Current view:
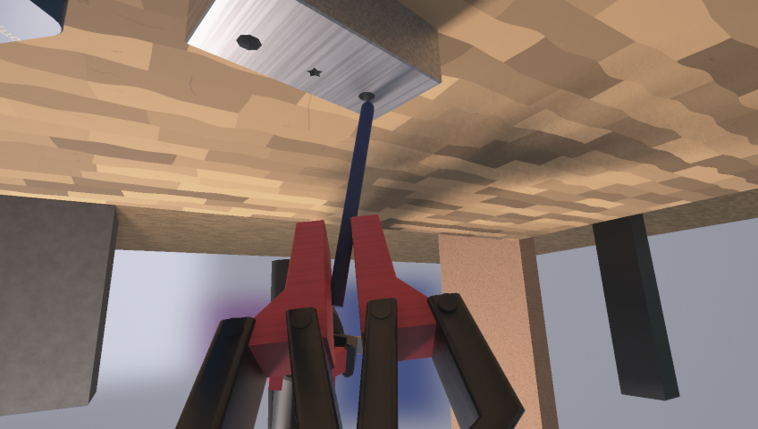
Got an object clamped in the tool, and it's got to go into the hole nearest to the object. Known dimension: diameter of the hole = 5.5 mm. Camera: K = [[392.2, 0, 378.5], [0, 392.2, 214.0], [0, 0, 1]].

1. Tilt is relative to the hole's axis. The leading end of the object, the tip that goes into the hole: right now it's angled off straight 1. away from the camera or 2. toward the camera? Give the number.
1
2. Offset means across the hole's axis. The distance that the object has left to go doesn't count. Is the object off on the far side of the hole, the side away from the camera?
Yes
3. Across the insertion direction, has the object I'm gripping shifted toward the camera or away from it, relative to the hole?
It has shifted away from the camera.
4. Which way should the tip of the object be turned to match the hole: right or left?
Left
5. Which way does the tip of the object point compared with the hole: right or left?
Right
